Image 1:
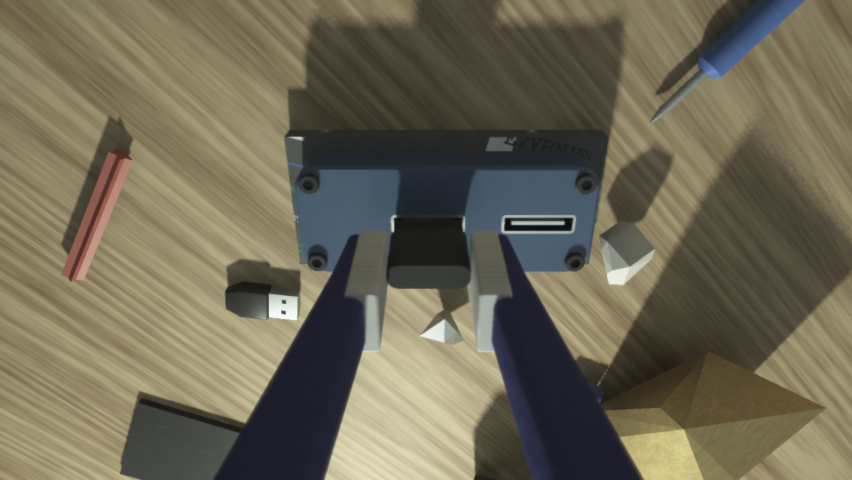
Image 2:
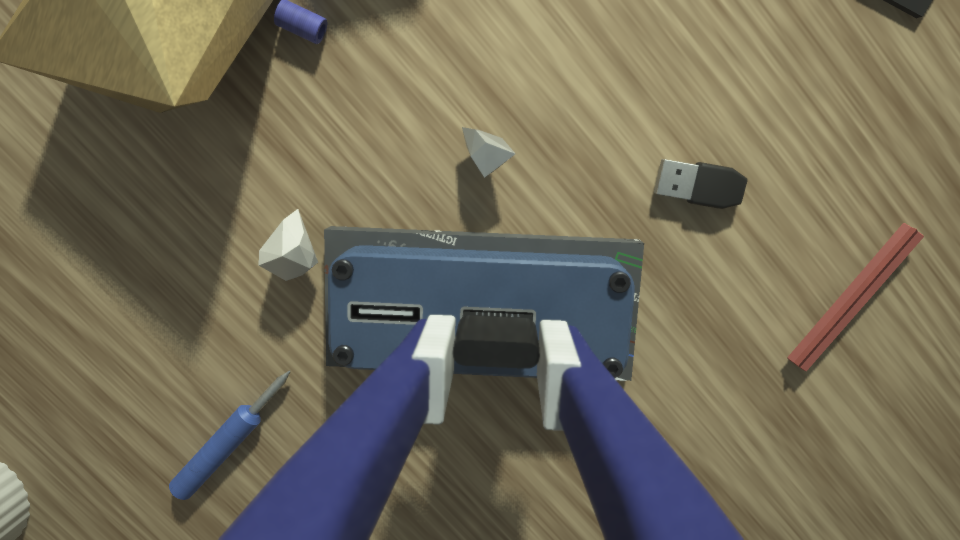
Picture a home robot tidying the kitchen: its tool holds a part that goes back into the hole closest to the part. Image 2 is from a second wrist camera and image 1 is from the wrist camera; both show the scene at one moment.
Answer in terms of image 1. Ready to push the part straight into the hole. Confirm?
Yes. It's lined up and straight, so slide it straight in.
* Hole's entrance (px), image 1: (428,224)
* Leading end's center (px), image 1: (428,225)
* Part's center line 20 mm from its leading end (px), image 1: (428,254)
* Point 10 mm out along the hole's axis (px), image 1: (428,238)
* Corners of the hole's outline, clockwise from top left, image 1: (393,217), (462,217), (461,231), (394,231)
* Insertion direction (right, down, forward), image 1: [0.00, -0.47, 0.88]
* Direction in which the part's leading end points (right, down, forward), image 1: [0.00, -0.47, 0.88]
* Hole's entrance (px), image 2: (497,318)
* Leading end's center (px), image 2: (497,319)
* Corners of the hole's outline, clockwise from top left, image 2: (463,309), (533,312), (532,327), (462,324)
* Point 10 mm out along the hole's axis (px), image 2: (497,327)
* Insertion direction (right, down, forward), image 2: [0.03, -0.21, 0.98]
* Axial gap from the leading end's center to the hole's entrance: 1.2 mm
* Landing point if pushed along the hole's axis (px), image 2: (497,318)
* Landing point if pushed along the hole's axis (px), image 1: (428,224)
